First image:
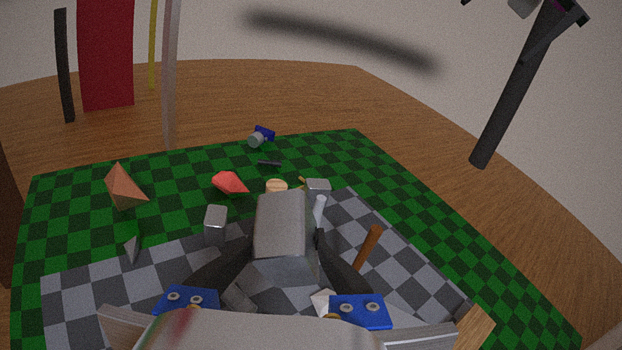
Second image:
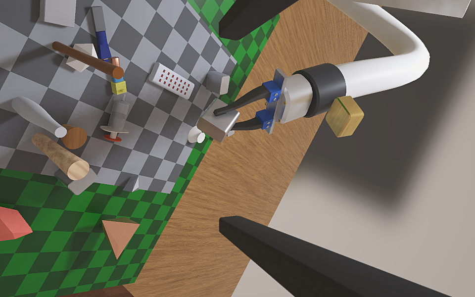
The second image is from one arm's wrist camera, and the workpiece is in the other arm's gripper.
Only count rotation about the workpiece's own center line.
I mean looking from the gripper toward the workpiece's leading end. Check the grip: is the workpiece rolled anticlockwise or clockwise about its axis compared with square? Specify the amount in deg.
14° anticlockwise
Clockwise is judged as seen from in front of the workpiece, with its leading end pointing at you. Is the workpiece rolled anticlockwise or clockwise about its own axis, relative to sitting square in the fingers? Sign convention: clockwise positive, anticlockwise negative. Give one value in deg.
14
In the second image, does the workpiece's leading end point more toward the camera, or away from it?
Toward
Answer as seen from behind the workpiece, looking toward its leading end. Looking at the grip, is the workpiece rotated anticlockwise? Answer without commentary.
Yes
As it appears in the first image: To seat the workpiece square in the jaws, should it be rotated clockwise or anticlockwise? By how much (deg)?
14° clockwise
